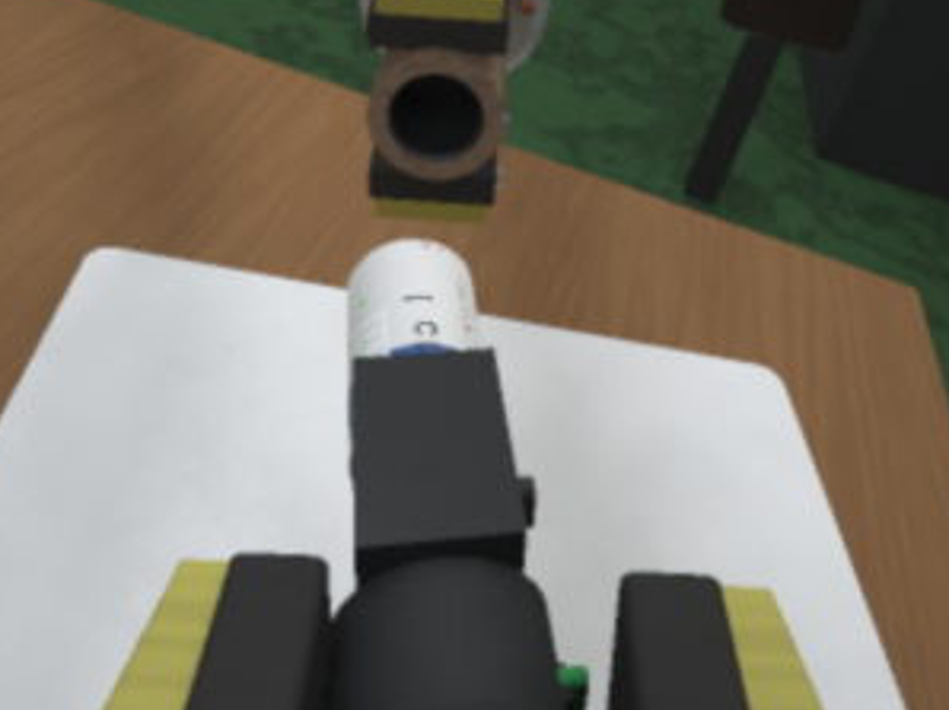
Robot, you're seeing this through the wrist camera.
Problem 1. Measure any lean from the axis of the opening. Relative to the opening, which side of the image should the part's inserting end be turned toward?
Right
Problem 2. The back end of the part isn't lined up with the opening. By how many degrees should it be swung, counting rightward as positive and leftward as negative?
-9.9°
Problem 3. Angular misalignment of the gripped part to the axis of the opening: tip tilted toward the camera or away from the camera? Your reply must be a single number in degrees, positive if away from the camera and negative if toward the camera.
-6.1
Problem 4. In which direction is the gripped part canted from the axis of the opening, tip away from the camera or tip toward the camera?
Toward
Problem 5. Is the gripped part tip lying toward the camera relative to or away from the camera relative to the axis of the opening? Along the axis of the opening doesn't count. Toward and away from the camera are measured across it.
Toward
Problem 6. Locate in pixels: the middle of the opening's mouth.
(435, 118)
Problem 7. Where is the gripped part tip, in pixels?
(409, 285)
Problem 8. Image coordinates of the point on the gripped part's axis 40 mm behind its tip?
(439, 635)
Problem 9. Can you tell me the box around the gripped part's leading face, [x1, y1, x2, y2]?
[350, 239, 466, 329]
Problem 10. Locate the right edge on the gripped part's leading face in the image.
(466, 287)
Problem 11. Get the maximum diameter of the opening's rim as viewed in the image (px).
89 px
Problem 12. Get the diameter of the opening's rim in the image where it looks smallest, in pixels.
80 px
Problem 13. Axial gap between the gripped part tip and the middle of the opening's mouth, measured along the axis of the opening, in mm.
49 mm
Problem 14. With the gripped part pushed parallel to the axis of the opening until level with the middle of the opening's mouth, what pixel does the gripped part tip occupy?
(437, 104)
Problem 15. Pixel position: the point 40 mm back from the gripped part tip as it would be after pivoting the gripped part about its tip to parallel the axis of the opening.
(361, 595)
